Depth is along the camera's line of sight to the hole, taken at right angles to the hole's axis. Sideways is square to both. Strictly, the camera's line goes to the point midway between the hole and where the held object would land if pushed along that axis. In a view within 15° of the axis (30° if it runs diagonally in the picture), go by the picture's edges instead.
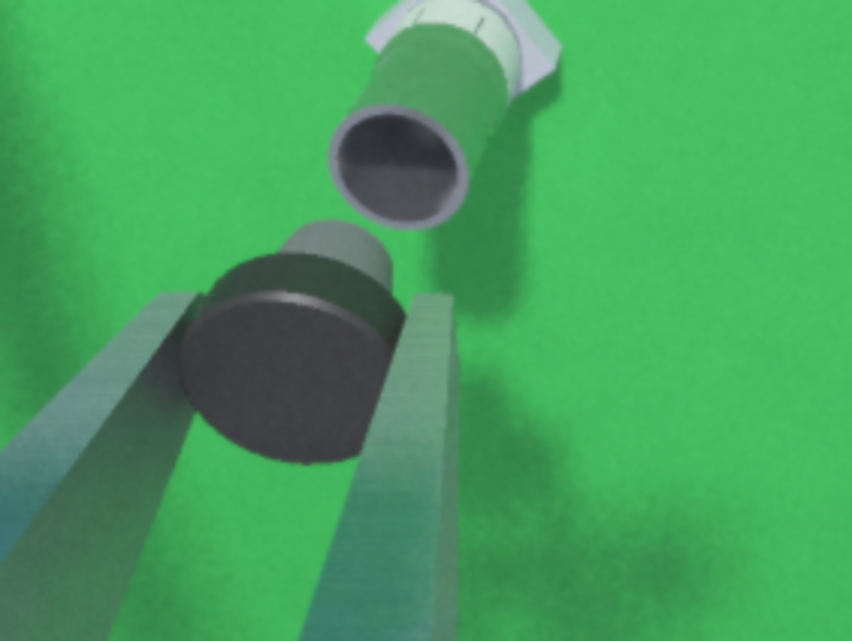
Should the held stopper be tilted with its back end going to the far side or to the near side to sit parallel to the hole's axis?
far side
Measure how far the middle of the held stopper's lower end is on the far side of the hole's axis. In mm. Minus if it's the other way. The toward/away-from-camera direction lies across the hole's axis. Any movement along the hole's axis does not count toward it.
-0.8
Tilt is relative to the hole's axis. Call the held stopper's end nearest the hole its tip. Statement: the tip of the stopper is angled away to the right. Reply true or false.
false
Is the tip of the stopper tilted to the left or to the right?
The tip is tilted to the left.
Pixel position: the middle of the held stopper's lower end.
x=338, y=266
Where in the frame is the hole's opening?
x=397, y=169
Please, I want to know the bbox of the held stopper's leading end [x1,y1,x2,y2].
[283, 219, 392, 310]
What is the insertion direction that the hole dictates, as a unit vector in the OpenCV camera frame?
[0.11, -0.57, 0.81]
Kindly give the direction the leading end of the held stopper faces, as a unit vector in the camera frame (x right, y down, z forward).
[0.02, -0.57, 0.82]
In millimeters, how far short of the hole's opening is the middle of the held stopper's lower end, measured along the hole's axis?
39.0 mm
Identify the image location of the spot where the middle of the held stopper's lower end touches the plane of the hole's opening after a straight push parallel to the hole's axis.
x=393, y=164
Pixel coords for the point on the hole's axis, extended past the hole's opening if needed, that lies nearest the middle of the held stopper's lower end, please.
x=343, y=272
